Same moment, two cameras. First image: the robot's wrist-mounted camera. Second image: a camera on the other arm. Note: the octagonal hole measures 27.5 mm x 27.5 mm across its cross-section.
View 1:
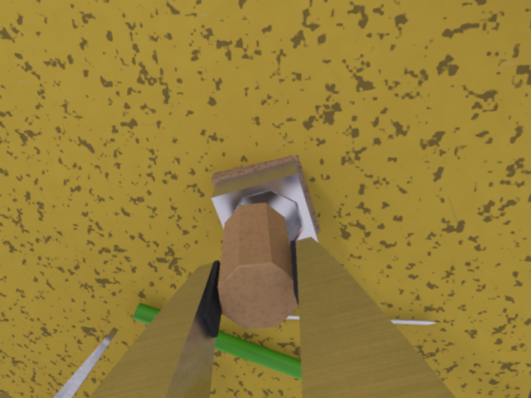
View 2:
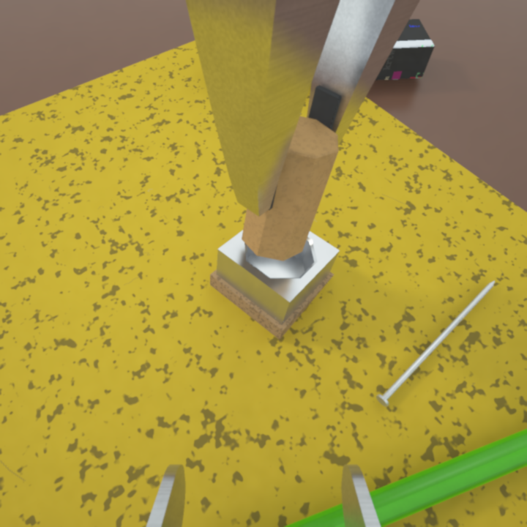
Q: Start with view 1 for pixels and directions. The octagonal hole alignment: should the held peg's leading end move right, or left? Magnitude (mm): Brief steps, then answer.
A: Tip at (255, 230), octagonal hole at (267, 224)
Gap along the axis ≈ 8.1 mm
Pushed straight in, it lands at (256, 221)
Its miss has a component of 10.8 px left
Scale that way ≈ 2.39 px/mm
Offset = 10.8 / 2.39 = 4.5 mm
So: Right, 4.5 mm
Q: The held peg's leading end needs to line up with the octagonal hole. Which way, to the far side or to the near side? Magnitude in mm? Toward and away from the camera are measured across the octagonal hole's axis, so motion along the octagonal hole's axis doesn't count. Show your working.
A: View 1: tip at (255, 230), octagonal hole at (267, 224)
View 2: tip at (272, 237), octagonal hole at (280, 249)
Let g be the gap along the axis, d the offset away from view 1's camera, and s the offset to the right in view 1
s ≈ -4.5 mm
In view 1 it looks 2.6 mm out along the axis: 0.47 g + 0.88 d + 0.02 s = 2.6
In view 2 it looks 3.9 mm out along the axis: 0.68 g - 0.53 d + 0.5 s = 3.9
Solving: g = 8.1 mm, d = -1.3 mm
So: Far side, 1.3 mm
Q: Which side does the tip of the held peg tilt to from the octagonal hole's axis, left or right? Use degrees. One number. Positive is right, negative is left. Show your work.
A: Tip at (255, 230)
30 mm back along its center line: (257, 271)
If it were straight, that would be at (252, 273)
The difference has a component of 4.9 px right
At about 2.97 px/mm, that's 4.9 / 2.97 = 1.6 mm
Its back end leans asin(1.6 / 30) = 3° that way, so its tip points left
So: -3
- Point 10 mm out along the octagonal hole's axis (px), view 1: (266, 236)
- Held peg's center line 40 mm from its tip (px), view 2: (297, 146)
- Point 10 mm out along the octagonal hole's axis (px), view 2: (284, 233)
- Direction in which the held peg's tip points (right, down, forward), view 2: [-0.17, 0.66, 0.73]
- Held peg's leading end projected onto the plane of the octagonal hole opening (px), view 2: (269, 251)
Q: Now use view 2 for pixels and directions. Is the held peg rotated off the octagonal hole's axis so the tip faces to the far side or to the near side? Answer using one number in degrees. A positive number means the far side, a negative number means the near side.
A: -3
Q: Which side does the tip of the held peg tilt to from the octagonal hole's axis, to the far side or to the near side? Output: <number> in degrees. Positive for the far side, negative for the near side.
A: -3
